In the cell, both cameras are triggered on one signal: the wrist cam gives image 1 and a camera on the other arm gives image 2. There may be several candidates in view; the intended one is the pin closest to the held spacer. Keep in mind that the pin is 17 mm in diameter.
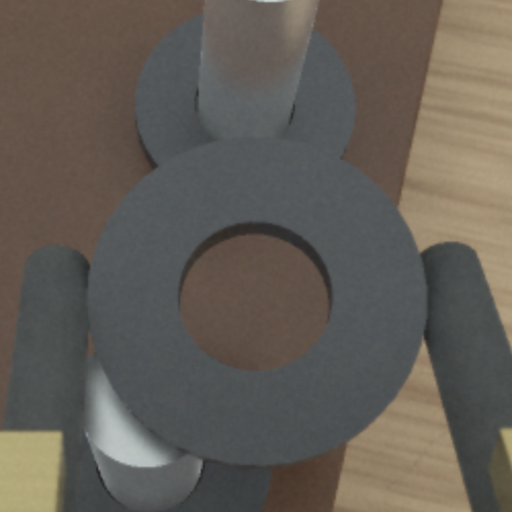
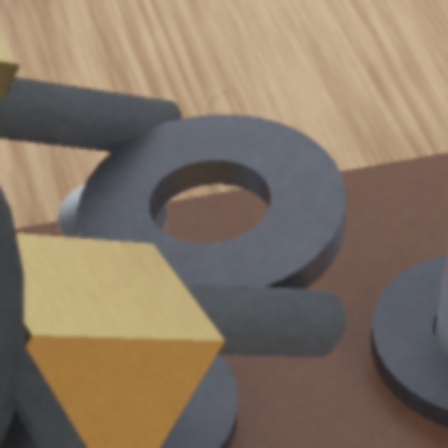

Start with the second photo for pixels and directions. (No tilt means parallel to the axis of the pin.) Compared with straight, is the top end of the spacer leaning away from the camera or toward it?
Away

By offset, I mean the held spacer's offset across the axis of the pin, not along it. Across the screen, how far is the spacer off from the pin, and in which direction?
15.3 mm to the right

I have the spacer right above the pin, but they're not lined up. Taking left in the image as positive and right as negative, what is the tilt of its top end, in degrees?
4.8°

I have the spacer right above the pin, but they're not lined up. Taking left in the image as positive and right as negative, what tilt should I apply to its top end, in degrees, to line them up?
-4.8°

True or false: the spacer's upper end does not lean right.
true

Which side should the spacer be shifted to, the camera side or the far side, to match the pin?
The far side, 7.2 mm.
